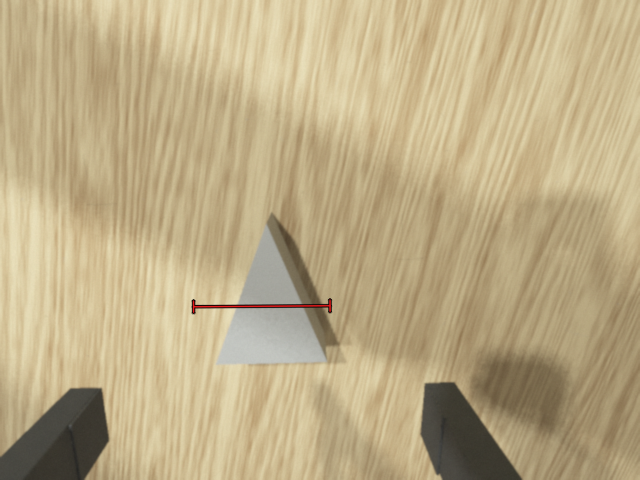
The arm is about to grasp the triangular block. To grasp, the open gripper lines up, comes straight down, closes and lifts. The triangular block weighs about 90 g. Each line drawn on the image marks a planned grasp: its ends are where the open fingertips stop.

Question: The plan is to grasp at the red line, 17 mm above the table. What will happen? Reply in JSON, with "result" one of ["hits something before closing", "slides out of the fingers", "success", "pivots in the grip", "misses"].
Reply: {"result": "success"}
